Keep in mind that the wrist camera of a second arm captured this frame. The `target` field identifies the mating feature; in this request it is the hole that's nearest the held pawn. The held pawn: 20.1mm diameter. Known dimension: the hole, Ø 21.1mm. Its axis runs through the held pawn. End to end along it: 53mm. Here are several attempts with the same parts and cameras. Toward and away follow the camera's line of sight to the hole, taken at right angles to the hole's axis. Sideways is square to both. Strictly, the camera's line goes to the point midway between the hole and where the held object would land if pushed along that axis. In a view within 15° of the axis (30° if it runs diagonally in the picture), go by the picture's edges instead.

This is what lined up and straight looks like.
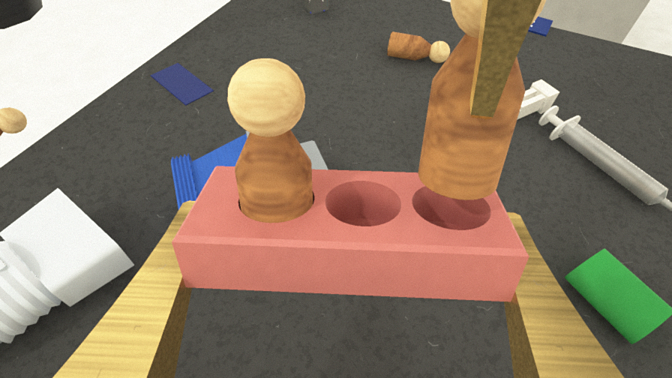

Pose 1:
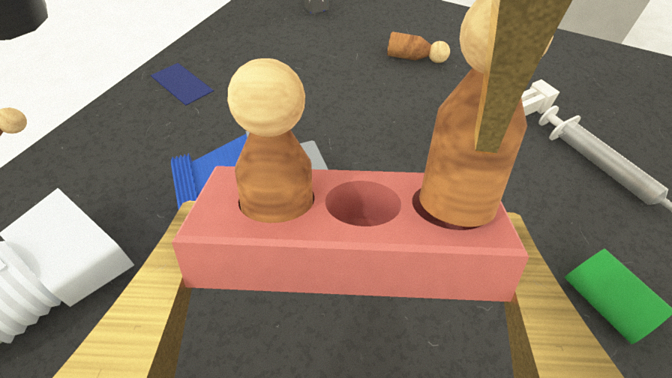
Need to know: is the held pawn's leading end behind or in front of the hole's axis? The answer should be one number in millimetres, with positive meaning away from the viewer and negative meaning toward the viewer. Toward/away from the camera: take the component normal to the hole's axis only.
-1.4

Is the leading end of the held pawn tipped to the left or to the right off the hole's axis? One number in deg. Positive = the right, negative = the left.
-2.2

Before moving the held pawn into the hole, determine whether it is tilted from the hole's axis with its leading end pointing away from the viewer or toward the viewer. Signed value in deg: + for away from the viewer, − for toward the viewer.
-2.6

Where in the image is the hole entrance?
(450, 204)

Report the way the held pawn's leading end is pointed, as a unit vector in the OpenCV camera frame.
[-0.06, 0.84, 0.55]

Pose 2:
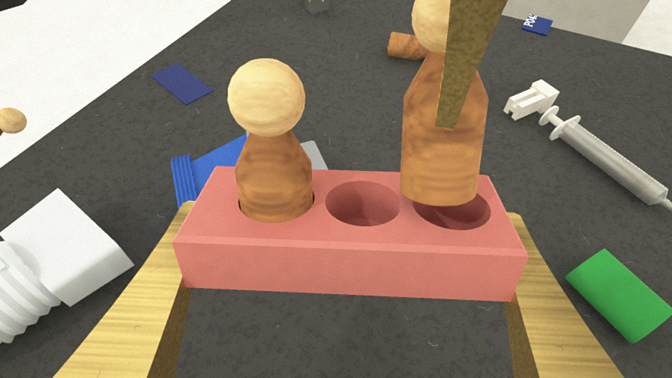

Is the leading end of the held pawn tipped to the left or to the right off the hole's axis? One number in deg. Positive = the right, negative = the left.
+5.5

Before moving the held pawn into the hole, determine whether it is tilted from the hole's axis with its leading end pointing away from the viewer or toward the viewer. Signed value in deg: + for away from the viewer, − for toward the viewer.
-9.8

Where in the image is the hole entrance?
(450, 204)

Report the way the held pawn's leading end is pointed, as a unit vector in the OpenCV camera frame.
[0.03, 0.91, 0.40]

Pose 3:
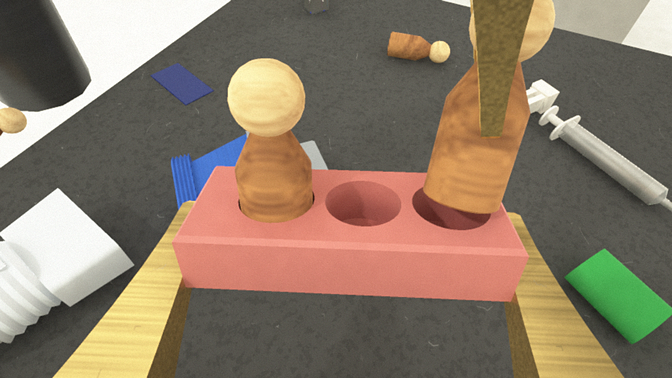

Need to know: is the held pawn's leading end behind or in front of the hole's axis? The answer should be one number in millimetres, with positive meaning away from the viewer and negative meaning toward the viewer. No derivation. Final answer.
-0.6

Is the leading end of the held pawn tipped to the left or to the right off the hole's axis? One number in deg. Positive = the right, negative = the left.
-2.7

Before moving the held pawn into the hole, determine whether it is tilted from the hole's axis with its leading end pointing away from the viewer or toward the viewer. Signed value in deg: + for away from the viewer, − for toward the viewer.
-17.3

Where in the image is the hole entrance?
(450, 204)

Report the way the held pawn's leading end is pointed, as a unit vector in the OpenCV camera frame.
[-0.16, 0.93, 0.33]
